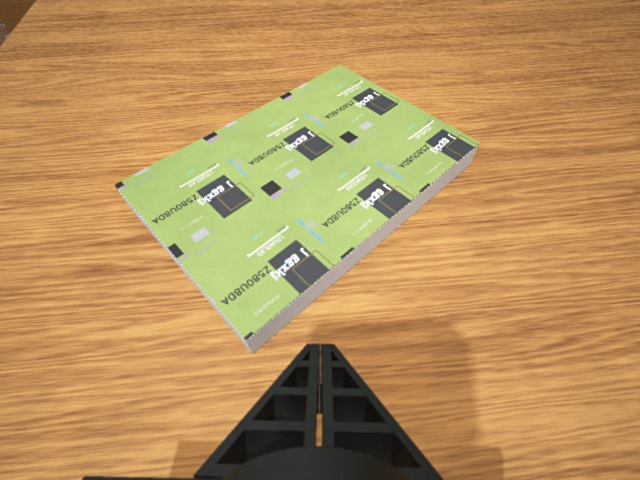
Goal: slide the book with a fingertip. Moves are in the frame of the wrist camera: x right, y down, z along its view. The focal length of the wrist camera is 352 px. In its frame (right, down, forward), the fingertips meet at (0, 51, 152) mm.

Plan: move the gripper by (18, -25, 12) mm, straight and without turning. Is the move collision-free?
Yes

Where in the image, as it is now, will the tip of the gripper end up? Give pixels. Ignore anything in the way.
(358, 295)

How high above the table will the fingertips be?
17 mm

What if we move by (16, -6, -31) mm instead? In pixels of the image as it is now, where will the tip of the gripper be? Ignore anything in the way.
(367, 372)
